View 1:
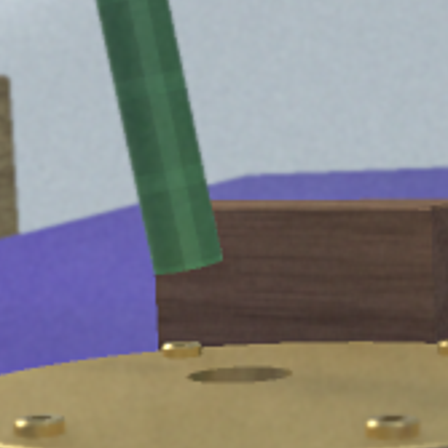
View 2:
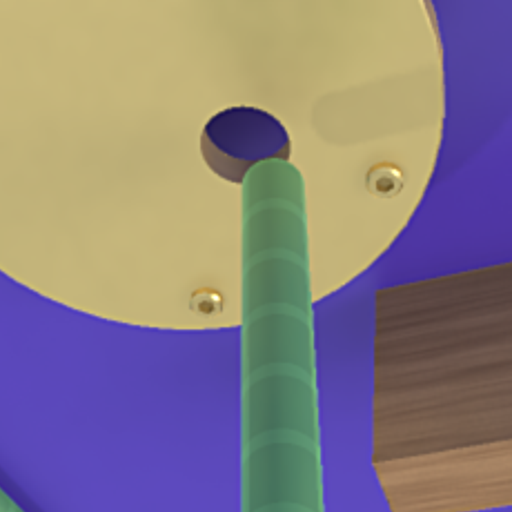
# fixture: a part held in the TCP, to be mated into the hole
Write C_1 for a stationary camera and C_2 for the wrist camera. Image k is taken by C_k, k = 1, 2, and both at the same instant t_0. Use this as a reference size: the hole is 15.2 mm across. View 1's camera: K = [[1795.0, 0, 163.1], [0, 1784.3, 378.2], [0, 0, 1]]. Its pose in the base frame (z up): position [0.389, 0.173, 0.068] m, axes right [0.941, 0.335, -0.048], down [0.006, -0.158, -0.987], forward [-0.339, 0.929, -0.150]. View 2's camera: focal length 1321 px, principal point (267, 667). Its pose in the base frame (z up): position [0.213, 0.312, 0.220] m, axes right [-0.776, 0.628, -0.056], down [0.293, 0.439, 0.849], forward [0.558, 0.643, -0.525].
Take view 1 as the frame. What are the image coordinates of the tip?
(188, 266)
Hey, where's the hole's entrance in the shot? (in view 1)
(239, 374)
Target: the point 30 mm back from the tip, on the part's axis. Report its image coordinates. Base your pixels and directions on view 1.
(144, 58)
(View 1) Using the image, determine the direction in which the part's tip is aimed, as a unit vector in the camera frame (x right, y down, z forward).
[0.21, 0.96, 0.17]
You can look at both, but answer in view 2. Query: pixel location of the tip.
(273, 188)
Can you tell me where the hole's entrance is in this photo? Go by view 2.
(245, 146)
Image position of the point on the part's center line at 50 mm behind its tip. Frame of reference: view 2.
(279, 386)
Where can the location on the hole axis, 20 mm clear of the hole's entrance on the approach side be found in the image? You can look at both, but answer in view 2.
(237, 227)
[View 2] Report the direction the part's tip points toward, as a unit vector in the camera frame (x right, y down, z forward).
[-0.01, -0.76, 0.65]
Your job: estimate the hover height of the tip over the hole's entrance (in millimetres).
15.7 mm
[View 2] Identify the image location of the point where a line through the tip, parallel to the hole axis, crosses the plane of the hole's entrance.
(278, 125)
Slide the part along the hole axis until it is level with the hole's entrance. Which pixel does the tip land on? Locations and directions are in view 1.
(193, 374)
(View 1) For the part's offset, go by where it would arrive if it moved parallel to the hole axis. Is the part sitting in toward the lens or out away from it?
out
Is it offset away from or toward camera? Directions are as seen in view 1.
Away
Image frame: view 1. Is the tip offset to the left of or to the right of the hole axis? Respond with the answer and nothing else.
Left
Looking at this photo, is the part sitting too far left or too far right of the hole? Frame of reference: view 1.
It's sitting too far left.
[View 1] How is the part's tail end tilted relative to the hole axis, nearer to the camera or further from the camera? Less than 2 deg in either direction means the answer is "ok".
ok
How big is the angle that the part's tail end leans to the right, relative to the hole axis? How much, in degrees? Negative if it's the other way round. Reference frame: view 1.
-9
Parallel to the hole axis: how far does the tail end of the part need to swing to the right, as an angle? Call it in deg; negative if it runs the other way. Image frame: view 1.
9
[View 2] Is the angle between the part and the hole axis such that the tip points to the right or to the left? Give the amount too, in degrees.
Left, 3 deg
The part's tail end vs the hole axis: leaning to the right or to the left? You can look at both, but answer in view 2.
Right
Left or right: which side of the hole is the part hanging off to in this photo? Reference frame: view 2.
right
